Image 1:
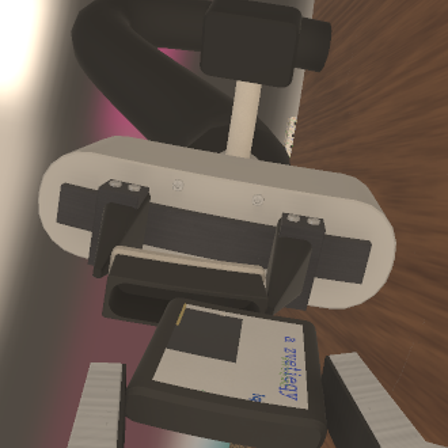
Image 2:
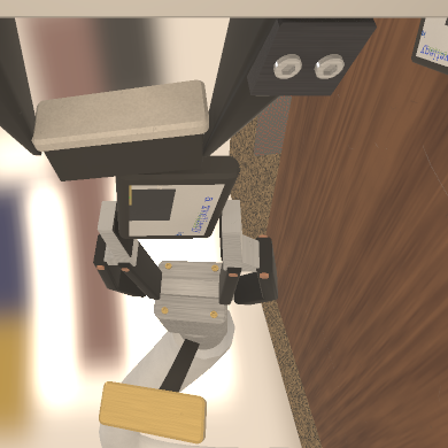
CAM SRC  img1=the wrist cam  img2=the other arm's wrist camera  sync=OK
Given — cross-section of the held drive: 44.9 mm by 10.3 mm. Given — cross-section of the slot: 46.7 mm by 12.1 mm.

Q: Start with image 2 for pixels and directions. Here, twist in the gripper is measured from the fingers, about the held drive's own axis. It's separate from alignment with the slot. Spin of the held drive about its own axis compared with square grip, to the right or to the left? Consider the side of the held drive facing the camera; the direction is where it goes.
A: Right
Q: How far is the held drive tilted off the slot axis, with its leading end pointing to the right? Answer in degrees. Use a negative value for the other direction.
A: 9
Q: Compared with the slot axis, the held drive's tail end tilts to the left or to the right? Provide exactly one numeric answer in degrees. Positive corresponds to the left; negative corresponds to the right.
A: 9
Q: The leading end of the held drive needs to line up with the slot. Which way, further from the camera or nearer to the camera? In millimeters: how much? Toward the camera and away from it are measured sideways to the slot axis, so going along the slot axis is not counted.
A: 3 mm further
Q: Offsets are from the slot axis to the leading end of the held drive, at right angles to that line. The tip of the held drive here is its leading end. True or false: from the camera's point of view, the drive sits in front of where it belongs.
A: True
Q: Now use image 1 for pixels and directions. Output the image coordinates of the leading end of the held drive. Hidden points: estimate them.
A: (240, 323)
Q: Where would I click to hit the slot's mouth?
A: (184, 309)
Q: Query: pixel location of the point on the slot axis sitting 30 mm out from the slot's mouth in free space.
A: (183, 360)
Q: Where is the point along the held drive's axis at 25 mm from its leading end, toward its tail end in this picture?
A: (234, 364)
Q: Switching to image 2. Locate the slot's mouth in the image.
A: (128, 158)
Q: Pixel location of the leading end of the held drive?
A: (177, 165)
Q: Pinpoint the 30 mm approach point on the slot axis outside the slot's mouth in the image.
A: (139, 200)
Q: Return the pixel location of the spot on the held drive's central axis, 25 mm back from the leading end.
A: (170, 200)
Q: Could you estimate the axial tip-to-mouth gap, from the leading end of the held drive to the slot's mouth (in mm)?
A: 6
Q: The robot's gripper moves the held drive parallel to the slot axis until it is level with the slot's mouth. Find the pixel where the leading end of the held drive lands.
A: (176, 155)
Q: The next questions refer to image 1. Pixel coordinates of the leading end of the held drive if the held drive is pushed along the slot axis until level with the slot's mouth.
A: (239, 314)
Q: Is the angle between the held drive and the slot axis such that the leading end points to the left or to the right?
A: Right
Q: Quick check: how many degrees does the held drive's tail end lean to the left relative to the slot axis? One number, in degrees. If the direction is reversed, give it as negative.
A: 8
